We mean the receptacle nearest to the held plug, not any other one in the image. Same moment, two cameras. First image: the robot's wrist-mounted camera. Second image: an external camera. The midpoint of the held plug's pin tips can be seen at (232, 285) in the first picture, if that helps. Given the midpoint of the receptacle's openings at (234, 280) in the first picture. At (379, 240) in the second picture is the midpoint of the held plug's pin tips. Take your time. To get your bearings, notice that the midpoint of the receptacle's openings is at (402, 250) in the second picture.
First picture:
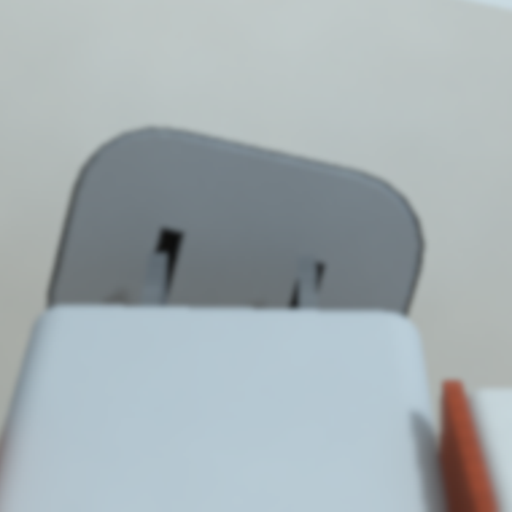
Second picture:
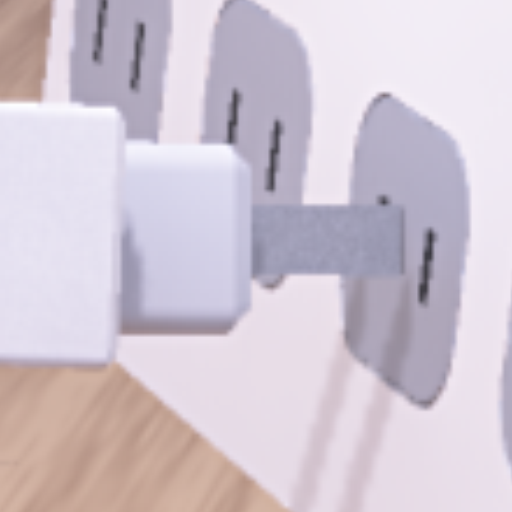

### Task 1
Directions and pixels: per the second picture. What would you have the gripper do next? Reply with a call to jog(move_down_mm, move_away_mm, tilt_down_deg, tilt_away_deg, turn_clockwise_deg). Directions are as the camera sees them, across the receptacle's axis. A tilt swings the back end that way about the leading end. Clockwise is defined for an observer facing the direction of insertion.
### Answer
jog(0.7, -0.2, -2, -2, 14)
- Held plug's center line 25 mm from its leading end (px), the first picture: (221, 466)
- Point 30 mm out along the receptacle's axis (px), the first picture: (239, 489)
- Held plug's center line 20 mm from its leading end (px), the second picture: (168, 239)
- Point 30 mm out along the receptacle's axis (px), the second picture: (88, 235)
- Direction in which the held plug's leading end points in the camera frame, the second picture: [0.95, -0.01, 0.31]
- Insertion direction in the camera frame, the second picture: [0.94, 0.02, 0.35]
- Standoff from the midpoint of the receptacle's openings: 2.2 mm
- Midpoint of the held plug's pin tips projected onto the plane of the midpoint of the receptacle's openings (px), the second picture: (402, 241)
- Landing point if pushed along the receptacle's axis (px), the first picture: (232, 273)
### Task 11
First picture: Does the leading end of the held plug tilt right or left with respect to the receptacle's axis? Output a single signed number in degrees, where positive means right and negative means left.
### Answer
2
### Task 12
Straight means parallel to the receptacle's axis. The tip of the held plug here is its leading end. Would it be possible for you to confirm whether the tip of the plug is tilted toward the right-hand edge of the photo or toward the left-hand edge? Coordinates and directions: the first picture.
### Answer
It is tilted toward the right-hand edge.
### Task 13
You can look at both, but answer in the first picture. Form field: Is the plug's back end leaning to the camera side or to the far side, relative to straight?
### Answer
The back end leans 2° to the far side.
